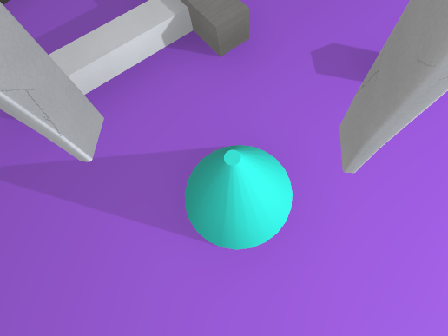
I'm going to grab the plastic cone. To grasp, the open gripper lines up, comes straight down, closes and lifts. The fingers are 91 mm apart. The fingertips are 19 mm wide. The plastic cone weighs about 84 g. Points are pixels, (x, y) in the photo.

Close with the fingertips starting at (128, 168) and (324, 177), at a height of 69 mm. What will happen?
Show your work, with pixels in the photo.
Way in: clear.
Between the pads: nothing. They close 8 mm short of it.
Answer: The fingers miss it, and close on air.
